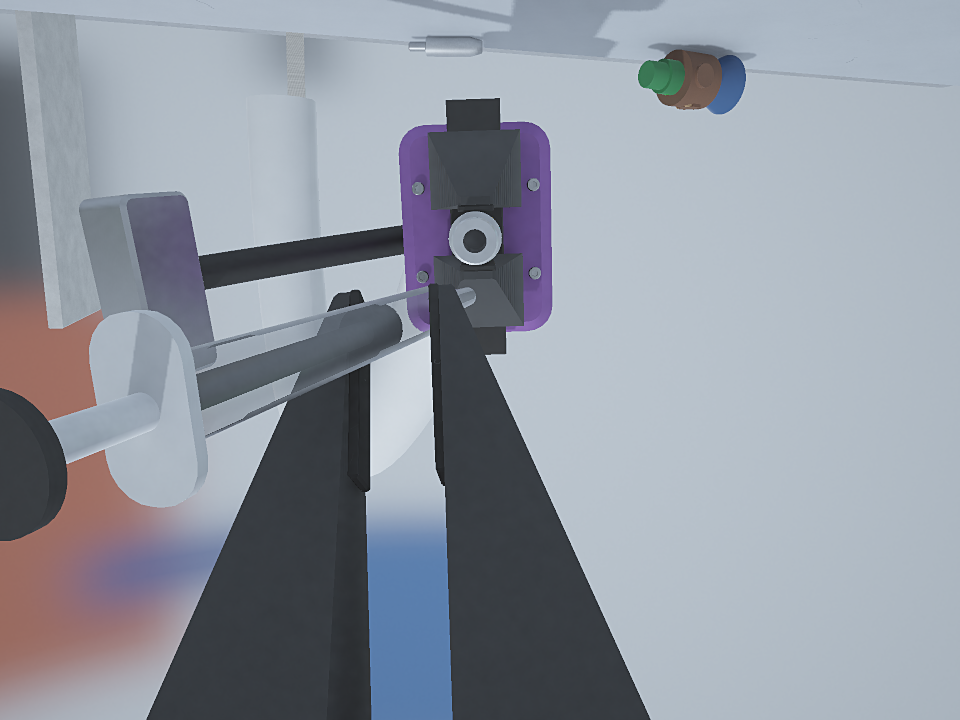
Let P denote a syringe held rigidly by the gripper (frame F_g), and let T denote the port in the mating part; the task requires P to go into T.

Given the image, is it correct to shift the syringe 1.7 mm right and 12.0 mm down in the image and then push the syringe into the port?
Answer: Not yet. That move goes the wrong way. Swing the syringe's tail end 16° right, pivoting on its tip. Move the syringe 1.7 mm right and 12.0 mm up in the image. Then push it straight in.
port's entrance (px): (474, 241)
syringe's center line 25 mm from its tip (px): (430, 309)
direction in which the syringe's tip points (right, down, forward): [0.27, -0.19, 0.94]
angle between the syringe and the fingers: 57°

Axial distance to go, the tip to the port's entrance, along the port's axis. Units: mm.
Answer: Hard to tell from nearly end-on: probably 0 to 11 mm. A side view would settle it.
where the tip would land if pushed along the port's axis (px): (467, 292)
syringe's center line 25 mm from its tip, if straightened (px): (465, 311)
